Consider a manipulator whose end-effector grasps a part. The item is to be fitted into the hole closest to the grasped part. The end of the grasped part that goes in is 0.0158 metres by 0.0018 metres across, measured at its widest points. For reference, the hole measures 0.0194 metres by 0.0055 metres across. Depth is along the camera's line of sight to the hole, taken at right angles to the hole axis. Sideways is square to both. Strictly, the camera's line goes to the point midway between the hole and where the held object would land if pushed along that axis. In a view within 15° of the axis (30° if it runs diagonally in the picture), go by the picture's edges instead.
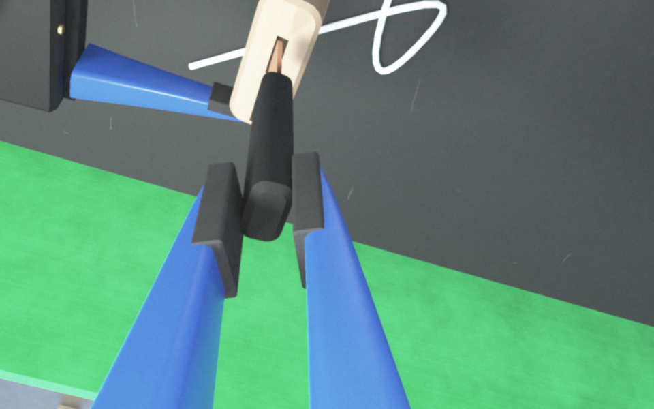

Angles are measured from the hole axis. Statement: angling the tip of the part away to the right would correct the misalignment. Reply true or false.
true
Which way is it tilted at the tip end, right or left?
left
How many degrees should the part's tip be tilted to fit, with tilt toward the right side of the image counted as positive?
7°
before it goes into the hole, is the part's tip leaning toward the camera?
no
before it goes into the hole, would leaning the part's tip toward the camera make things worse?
no
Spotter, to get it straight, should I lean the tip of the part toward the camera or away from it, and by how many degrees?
Toward the camera, 11°
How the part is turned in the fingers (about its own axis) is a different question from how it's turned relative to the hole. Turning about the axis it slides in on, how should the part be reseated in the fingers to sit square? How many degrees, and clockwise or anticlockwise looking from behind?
25 degrees anticlockwise
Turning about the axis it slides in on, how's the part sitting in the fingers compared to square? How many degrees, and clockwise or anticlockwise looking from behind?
25 degrees clockwise
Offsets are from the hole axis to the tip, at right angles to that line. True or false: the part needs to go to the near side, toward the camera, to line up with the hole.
False
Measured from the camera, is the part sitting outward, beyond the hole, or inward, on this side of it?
Inward
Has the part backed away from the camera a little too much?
No
